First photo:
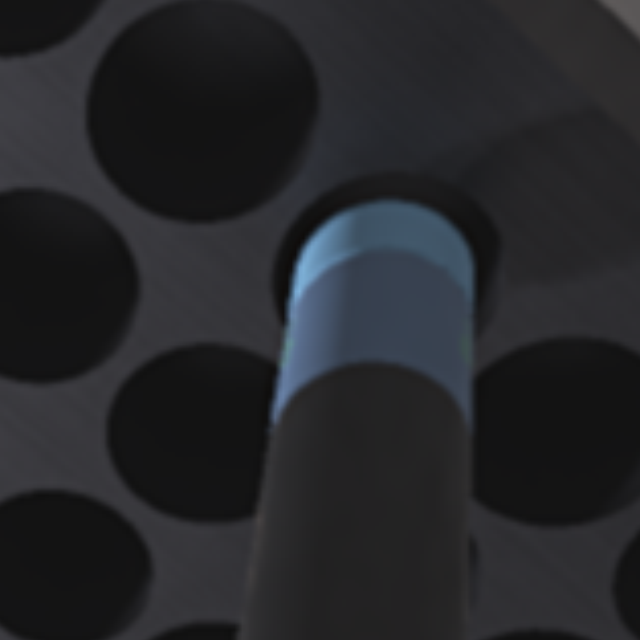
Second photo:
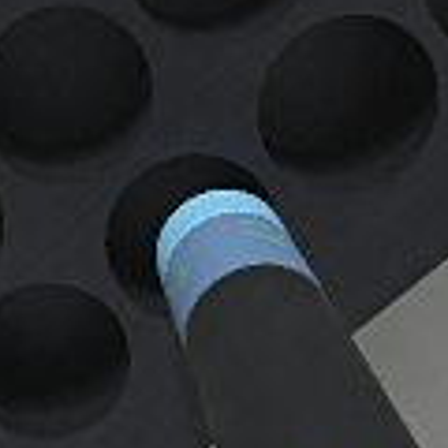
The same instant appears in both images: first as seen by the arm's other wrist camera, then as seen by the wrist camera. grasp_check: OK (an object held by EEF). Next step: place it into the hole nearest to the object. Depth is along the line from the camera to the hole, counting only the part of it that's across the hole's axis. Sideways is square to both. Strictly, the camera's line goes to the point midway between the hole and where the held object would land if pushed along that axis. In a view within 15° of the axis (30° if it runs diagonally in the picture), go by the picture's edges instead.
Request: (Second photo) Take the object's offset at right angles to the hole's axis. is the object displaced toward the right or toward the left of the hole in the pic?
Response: toward the right
